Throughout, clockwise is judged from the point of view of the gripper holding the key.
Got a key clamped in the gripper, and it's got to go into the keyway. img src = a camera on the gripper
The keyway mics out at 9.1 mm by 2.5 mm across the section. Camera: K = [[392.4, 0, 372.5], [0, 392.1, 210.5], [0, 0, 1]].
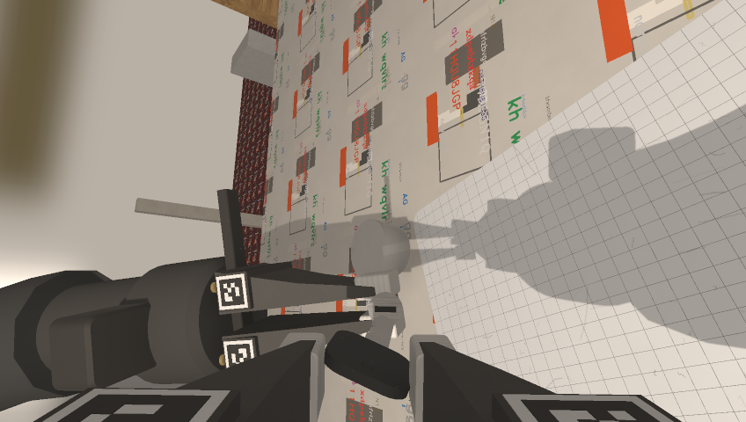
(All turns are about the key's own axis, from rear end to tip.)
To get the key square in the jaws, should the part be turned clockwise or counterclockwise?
Counterclockwise
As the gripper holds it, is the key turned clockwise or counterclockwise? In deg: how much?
22 degrees clockwise
